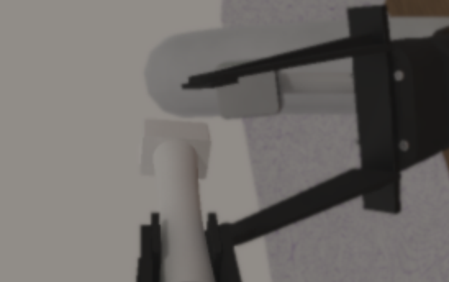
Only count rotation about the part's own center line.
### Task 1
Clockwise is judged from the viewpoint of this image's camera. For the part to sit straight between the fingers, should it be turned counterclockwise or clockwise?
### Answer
Counterclockwise

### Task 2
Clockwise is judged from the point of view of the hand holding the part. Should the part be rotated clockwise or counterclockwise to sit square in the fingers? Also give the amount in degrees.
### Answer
Counterclockwise, 4.2 deg

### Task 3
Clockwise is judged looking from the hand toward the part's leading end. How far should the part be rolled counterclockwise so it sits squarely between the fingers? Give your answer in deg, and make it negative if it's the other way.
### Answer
4.2

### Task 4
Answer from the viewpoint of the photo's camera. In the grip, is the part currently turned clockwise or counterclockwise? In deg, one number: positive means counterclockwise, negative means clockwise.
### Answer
-4.2
